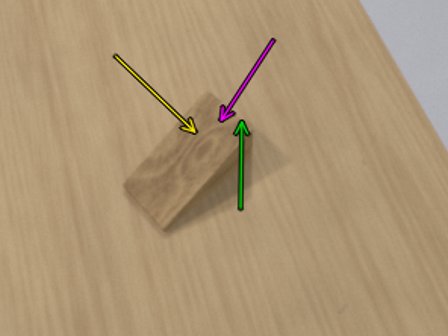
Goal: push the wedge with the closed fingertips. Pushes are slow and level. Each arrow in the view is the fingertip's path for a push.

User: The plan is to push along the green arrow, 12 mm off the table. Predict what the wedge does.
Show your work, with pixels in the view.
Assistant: The push goes from [240, 208] to [241, 122].
In the view, it goes mostly up.
The center of mass is at [198, 154]. Projected to the push's height, it's at [197, 148].
The push's line passes right of the center of mass.
Pushing up, right of the center of mass, turns it counterclockwise.
Answer: It slides, and turns counterclockwise by about 35° (seen from above).
